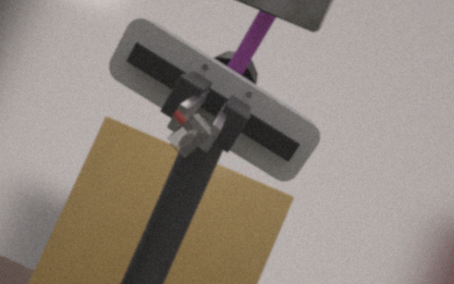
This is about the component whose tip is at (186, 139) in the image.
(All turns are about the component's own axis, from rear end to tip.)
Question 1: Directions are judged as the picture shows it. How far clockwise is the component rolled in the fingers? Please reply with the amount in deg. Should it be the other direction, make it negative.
18.3

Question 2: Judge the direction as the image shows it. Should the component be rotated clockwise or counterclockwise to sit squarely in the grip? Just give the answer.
Counterclockwise

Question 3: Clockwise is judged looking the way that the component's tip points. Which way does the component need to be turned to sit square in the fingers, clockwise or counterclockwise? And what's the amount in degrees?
Clockwise, 18.3°
